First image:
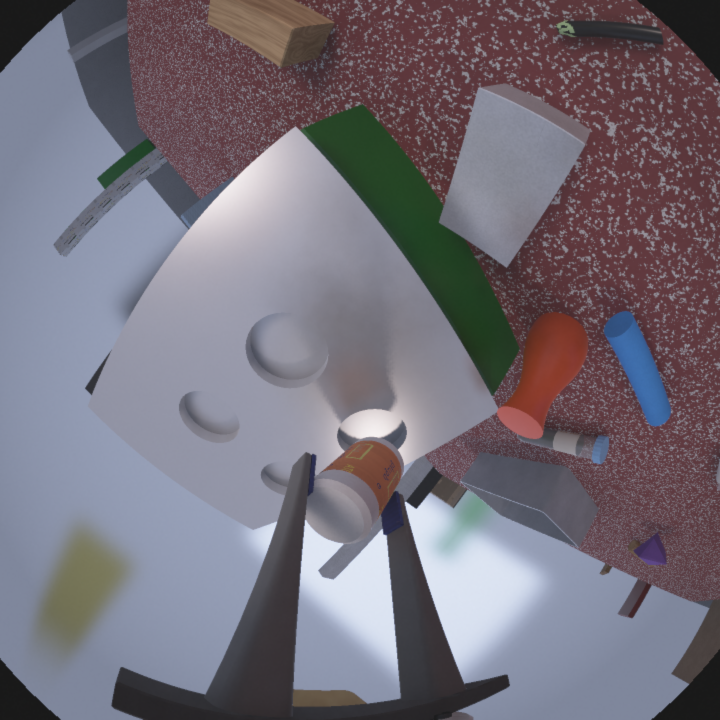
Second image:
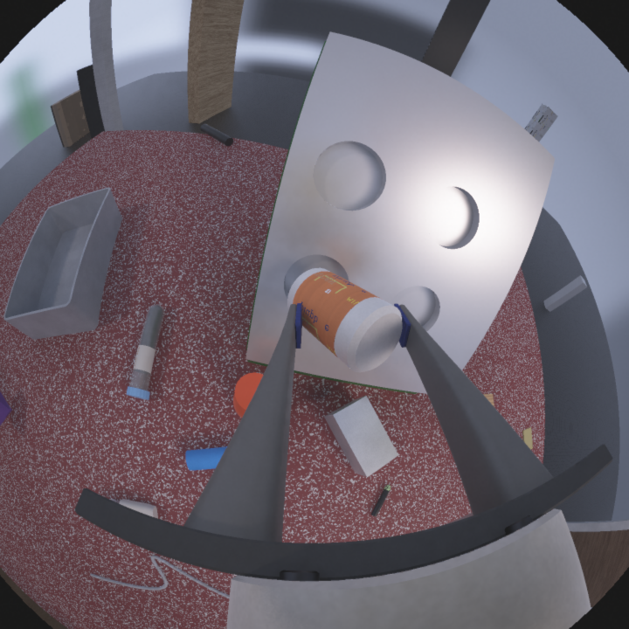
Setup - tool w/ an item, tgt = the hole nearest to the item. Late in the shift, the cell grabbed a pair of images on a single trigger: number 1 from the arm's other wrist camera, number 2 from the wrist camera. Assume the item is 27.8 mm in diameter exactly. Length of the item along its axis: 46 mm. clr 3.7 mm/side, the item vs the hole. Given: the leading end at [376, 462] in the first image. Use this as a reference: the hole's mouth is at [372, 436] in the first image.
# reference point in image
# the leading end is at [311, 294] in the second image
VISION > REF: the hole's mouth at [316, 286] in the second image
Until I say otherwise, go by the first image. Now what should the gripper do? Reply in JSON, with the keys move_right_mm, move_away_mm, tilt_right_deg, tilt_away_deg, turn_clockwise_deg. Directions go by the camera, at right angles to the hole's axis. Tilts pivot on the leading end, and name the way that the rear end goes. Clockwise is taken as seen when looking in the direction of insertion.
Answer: {"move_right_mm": -0.8, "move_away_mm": -3.2, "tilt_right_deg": 22, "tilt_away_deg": 26, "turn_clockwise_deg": 0}
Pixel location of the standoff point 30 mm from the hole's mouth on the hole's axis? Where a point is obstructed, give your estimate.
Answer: [377, 484]
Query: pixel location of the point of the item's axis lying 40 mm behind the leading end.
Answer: [338, 507]
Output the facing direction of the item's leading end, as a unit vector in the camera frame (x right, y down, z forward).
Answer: [0.39, -0.12, 0.91]
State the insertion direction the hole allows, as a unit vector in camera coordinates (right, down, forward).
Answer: [-0.03, -0.50, 0.86]
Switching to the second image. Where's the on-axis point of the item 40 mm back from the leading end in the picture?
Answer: [369, 335]
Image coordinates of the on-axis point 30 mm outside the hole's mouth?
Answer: [317, 312]
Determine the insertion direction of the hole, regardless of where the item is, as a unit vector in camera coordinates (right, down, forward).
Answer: [0.01, -0.49, 0.87]
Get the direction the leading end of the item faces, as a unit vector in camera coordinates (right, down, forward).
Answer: [-0.54, -0.45, 0.72]
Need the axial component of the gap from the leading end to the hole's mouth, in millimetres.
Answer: 14.7 mm
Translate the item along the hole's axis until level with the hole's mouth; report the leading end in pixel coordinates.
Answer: [311, 283]
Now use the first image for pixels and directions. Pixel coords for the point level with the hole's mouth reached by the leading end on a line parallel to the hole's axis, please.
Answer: [374, 440]
